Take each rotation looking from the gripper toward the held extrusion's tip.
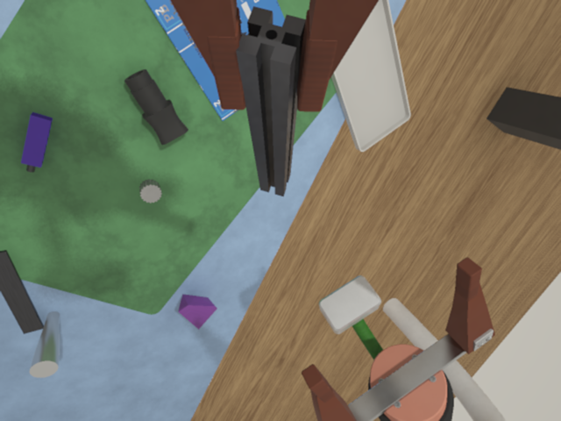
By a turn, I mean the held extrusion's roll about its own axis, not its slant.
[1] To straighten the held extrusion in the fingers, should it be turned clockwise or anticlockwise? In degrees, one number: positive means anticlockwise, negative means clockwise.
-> 16
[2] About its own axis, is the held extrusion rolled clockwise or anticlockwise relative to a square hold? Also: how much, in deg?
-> Clockwise, 16 deg
